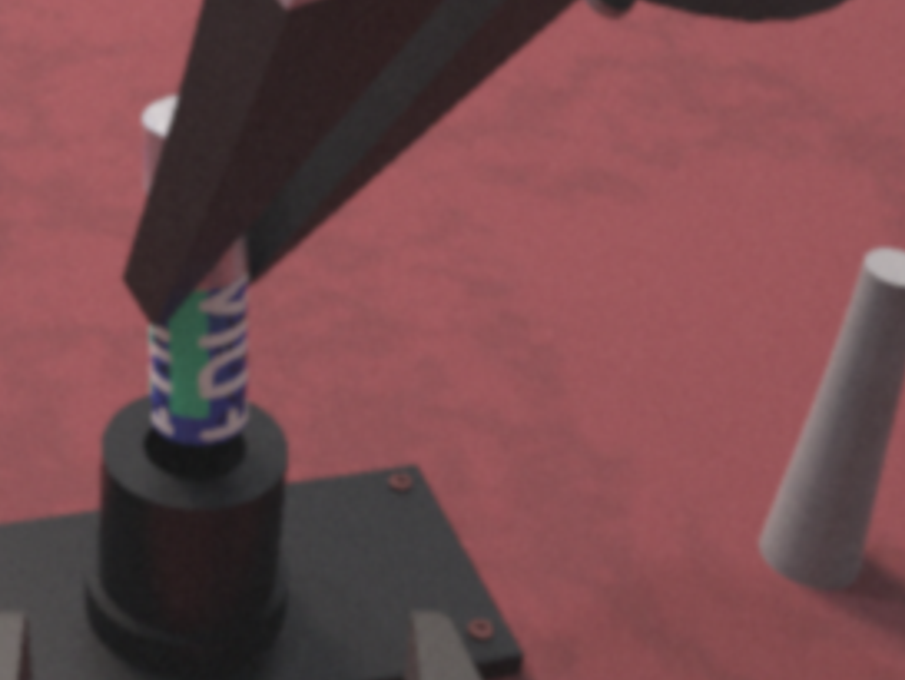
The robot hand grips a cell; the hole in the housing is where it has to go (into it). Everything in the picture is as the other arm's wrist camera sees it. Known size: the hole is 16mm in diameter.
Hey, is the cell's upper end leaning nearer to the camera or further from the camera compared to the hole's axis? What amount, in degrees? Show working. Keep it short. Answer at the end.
If it were straight, the cell would be seen about 51° from end-on
It's seen about 55° from end-on
Its upper end leans 55 - 51 = 4° further from the camera, so its tip points nearer to the camera
Final answer: Further, 4°
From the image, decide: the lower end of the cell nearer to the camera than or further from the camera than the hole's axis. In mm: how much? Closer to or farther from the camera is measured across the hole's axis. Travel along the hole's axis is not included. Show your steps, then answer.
Tip at (200, 418), hole at (195, 445)
Gap along the axis ≈ 6.8 mm
Pushed straight in, it lands at (197, 453)
Its miss has a component of 7.4 px nearer to the camera
Scale that way ≈ 4.25 px/mm
Offset = 7.4 / 4.25 = 1.7 mm
Final answer: Nearer, 1.7 mm
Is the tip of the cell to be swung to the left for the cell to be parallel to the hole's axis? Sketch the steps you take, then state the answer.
Tip at (200, 418)
20 mm back along its center line: (198, 303)
If it were straight, that would be at (206, 308)
The difference has a component of 9.1 px to the left
At about 6.94 px/mm, that's 9.1 / 6.94 = 1.3 mm
Its upper end leans asin(1.3 / 20) = 4° that way, so its tip points to the right
Final answer: Yes
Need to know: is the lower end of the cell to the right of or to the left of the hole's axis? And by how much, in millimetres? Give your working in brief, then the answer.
Tip at (200, 418), hole at (195, 445)
Gap along the axis ≈ 6.8 mm
Pushed straight in, it lands at (197, 453)
Its miss has a component of 3.1 px to the right
Scale that way ≈ 6.57 px/mm
Offset = 3.1 / 6.57 = 0.5 mm
Final answer: Right, 0.5 mm
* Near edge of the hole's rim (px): (192, 480)
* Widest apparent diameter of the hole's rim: 104 px
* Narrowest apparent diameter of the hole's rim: 67 px
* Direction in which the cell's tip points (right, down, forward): [0.01, 0.89, 0.45]
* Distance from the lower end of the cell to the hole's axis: 1.8 mm
